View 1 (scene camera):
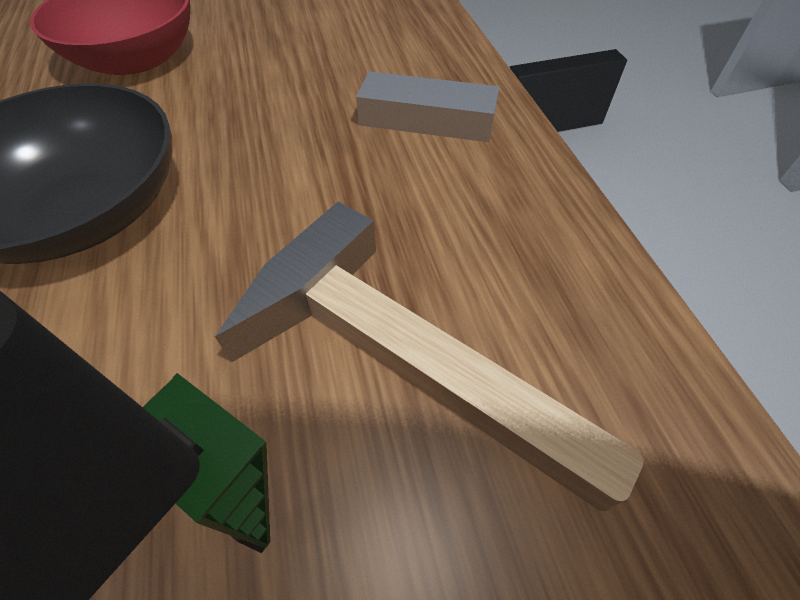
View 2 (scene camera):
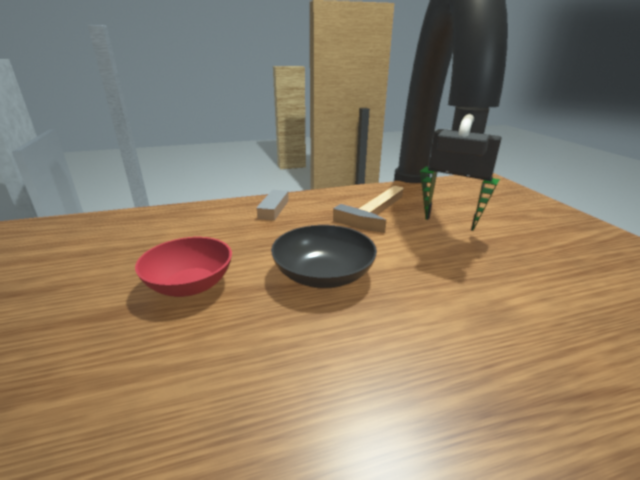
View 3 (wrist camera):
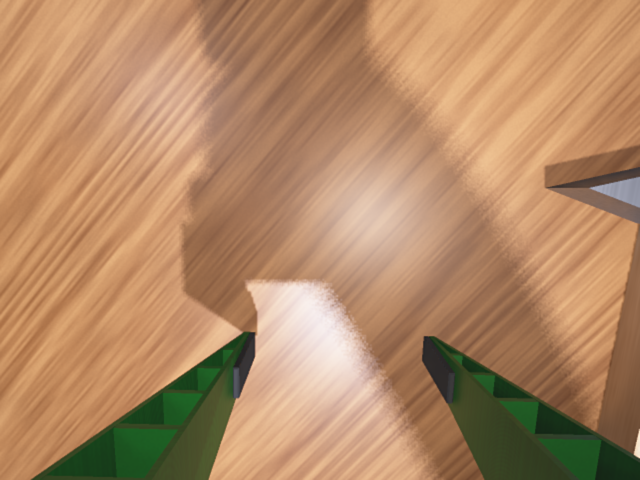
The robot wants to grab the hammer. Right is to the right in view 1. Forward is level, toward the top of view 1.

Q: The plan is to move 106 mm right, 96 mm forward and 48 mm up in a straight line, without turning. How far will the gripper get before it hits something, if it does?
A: All the way
